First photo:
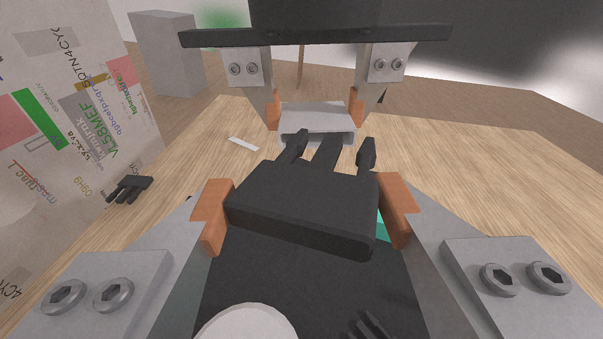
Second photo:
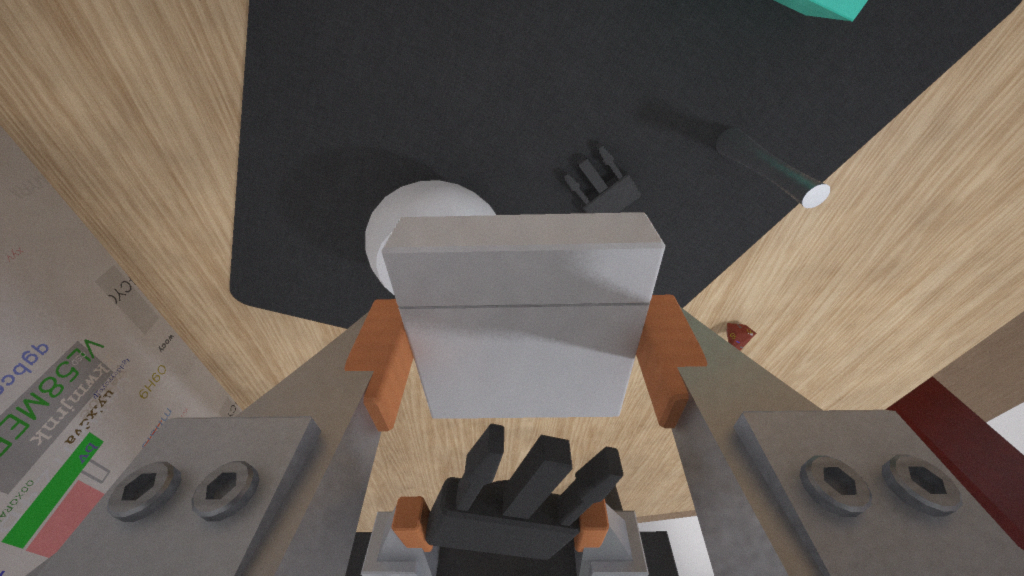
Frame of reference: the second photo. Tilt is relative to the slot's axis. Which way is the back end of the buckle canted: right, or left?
It's canted left.
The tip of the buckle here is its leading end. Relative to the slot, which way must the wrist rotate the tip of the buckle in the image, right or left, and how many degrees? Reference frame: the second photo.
Left, 20.4 degrees
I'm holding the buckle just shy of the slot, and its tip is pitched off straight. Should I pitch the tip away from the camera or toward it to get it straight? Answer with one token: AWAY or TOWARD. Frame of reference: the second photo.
TOWARD
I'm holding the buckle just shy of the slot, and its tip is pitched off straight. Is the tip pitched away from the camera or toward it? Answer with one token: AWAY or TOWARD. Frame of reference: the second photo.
AWAY
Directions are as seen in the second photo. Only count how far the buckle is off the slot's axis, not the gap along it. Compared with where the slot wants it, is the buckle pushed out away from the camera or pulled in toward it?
Pulled in
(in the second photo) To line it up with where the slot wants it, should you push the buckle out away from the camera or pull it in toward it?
Push out
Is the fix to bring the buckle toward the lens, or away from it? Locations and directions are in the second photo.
Away from the lens, 5.5 mm.
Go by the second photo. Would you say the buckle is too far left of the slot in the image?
No
